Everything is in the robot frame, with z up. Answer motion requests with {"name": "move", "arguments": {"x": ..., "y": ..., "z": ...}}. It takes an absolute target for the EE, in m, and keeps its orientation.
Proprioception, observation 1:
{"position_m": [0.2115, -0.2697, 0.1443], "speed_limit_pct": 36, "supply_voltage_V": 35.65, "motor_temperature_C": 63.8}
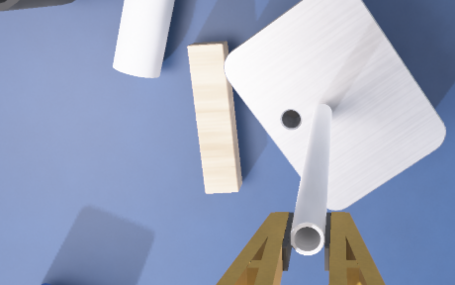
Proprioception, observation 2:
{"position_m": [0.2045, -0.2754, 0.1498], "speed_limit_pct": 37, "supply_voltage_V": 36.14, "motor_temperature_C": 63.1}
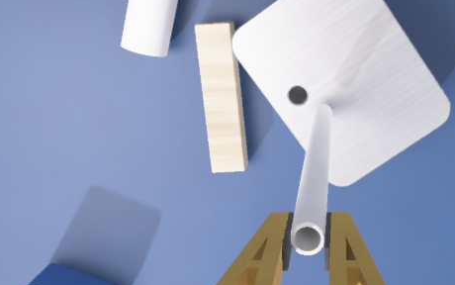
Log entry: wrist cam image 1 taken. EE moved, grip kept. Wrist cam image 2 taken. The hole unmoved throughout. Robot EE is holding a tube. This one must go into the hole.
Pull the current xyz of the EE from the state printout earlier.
[0.2045, -0.2754, 0.1498]
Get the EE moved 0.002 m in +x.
{"name": "move", "arguments": {"x": 0.2065, "y": -0.2754, "z": 0.1498}}
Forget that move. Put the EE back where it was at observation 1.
{"name": "move", "arguments": {"x": 0.2115, "y": -0.2697, "z": 0.1443}}
